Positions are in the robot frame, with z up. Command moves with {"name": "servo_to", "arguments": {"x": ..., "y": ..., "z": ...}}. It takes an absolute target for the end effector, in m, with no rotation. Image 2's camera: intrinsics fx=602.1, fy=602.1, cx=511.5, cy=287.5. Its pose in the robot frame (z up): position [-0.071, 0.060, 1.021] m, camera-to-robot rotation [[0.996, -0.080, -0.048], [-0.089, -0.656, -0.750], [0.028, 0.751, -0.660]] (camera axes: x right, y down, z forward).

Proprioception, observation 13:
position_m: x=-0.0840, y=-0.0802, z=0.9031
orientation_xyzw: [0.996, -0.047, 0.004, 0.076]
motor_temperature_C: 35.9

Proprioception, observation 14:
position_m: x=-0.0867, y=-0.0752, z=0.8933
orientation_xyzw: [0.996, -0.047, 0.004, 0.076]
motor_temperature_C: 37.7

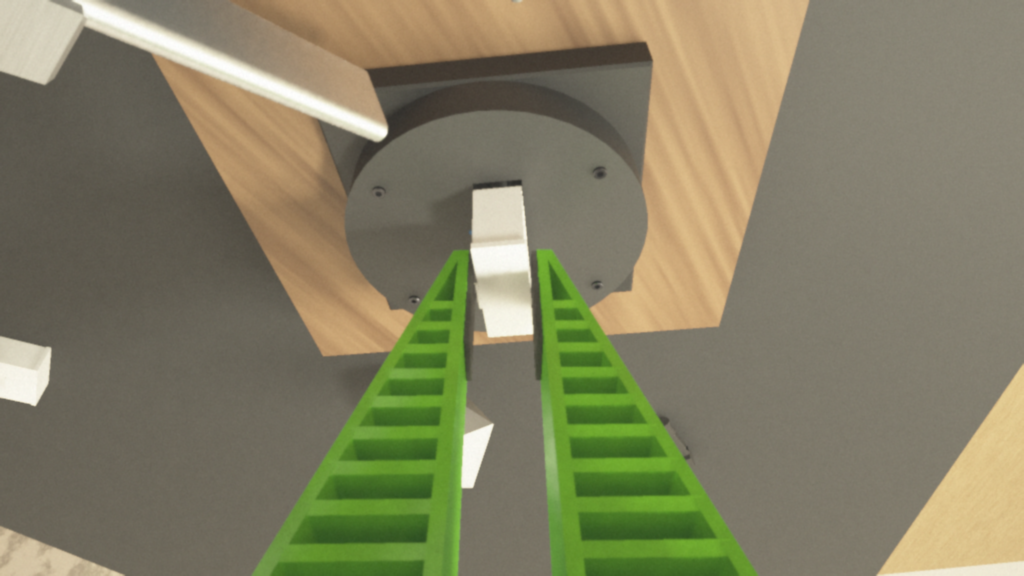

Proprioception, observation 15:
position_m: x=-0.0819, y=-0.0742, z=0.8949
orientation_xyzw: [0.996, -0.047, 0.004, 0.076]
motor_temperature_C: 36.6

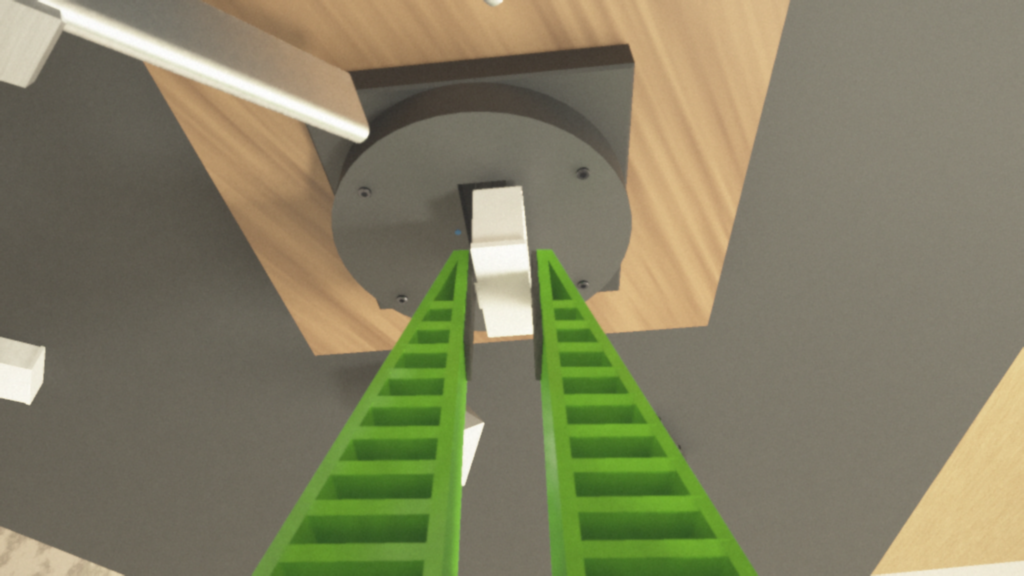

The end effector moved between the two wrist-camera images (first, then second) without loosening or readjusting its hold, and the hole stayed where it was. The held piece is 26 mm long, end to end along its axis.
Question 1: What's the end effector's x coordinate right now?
-0.0819 m
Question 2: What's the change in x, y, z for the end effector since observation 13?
x=0.0021, y=0.0060, z=-0.0082
